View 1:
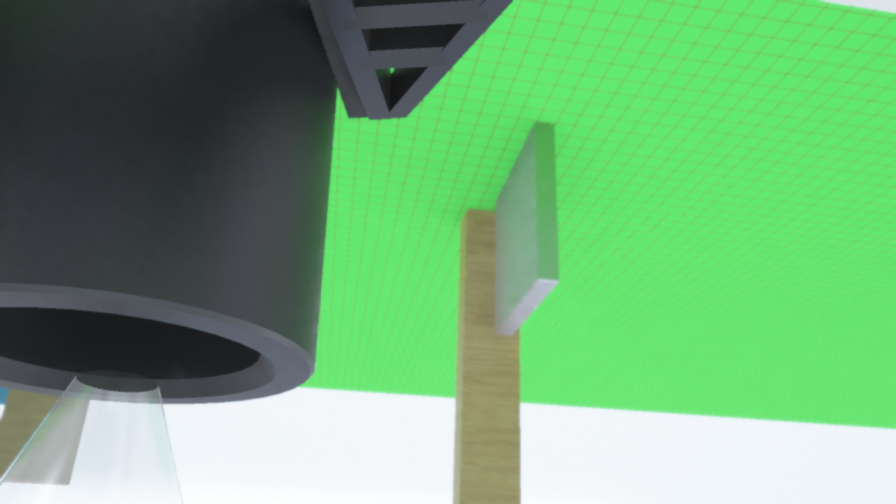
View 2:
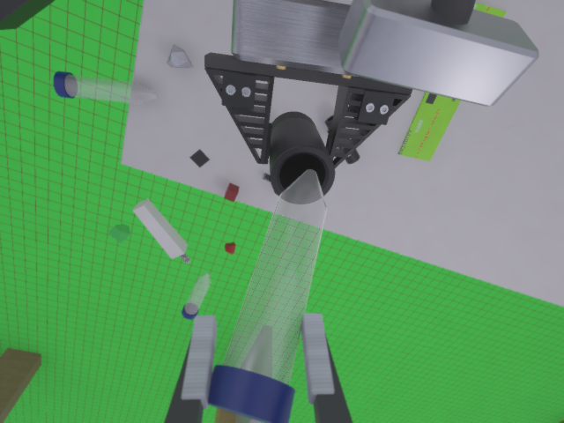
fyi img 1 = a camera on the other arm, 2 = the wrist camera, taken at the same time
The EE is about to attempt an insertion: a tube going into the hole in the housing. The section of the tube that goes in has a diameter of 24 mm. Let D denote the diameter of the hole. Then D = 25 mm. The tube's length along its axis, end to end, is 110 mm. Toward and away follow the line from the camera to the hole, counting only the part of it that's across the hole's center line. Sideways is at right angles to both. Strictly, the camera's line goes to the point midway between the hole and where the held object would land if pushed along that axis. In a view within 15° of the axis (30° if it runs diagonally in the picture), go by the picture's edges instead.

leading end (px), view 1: (118, 380)
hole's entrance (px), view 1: (108, 362)
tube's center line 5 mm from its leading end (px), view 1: (104, 442)
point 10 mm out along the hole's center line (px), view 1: (83, 485)
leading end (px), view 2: (310, 173)
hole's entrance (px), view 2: (302, 176)
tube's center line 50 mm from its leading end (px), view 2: (288, 256)
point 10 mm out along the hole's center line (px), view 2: (305, 185)
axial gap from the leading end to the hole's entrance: 2.6 mm
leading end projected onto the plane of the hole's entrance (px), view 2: (310, 171)
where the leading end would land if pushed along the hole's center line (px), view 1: (124, 349)
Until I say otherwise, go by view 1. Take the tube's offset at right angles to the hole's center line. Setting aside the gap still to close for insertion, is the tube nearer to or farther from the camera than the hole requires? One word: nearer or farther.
nearer
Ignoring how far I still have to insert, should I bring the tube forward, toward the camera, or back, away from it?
I should bring it back.
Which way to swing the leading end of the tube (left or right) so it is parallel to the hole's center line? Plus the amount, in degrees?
left, 1 degree
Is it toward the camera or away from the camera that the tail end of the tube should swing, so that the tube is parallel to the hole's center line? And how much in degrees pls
toward, 28 degrees
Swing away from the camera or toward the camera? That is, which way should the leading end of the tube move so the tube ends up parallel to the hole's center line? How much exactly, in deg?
away, 28 degrees
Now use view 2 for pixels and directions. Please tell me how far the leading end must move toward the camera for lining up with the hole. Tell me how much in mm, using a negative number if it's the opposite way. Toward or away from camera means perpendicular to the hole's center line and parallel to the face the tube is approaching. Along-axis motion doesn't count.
-2.0
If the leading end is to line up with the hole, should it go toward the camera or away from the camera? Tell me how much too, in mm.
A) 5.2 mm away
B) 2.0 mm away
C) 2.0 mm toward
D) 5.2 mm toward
B
